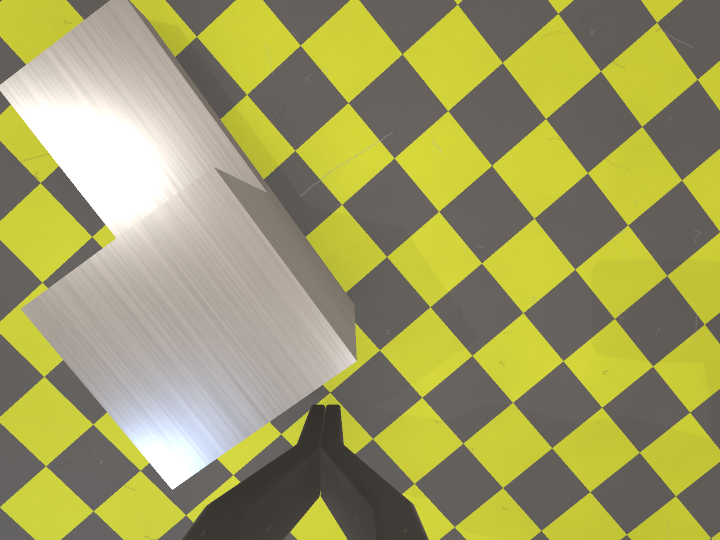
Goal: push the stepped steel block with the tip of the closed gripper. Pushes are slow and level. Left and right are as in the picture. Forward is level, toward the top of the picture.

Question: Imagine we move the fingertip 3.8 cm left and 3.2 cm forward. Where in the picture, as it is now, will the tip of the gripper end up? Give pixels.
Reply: [228, 352]

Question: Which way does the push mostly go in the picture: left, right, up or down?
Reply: left

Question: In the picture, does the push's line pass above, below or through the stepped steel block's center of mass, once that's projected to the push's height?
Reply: Below it

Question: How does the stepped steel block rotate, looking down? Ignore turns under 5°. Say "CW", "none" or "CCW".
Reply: CW

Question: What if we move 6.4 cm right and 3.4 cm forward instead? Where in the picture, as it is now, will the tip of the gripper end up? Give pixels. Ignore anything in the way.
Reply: [485, 345]

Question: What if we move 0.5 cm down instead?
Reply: [326, 422]

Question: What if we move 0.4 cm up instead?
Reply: [325, 433]
